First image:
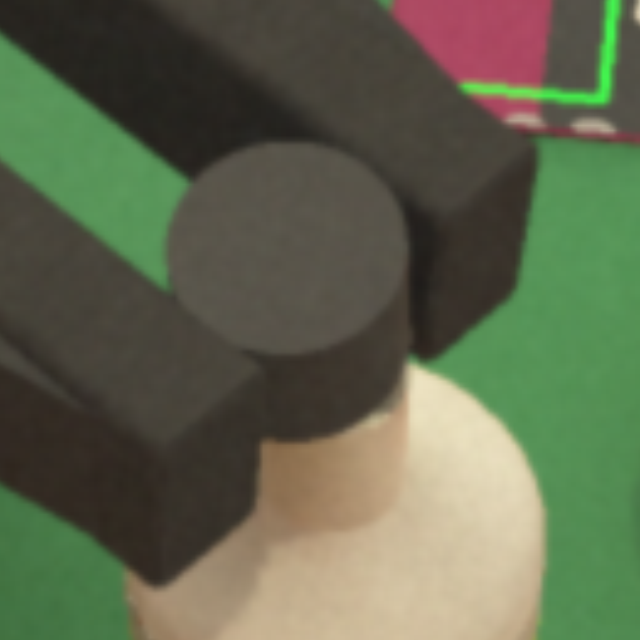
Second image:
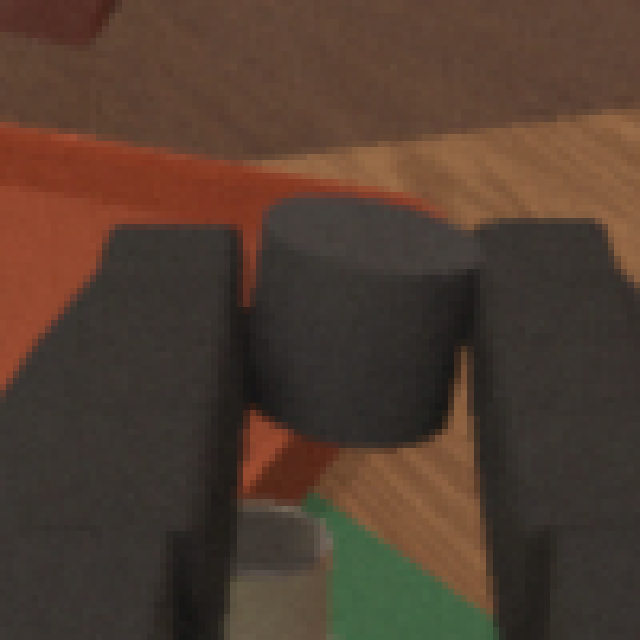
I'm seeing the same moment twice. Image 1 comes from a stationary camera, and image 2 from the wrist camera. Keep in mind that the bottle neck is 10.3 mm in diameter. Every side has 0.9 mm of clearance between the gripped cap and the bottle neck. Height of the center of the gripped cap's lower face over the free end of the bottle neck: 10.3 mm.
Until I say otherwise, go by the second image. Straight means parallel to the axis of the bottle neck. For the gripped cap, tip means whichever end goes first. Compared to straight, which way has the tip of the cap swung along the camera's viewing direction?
Toward the camera

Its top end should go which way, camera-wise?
Toward the camera.

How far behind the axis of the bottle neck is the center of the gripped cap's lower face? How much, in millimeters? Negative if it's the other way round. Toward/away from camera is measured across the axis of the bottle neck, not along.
1.4

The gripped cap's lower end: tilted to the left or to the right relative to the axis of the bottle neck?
left
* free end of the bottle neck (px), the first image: x=335, y=371
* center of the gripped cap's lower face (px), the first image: x=294, y=341
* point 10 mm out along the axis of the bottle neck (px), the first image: x=335, y=283
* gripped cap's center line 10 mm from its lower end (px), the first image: x=287, y=267
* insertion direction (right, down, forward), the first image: [0.03, 0.57, 0.82]
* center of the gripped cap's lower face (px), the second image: x=342, y=403
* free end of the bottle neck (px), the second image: x=259, y=537
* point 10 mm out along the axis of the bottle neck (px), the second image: x=262, y=414
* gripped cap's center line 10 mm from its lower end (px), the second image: x=367, y=270
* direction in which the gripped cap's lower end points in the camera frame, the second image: [-0.17, 0.96, 0.24]
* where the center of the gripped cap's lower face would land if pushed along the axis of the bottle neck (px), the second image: x=337, y=530
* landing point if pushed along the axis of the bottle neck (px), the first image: x=294, y=431
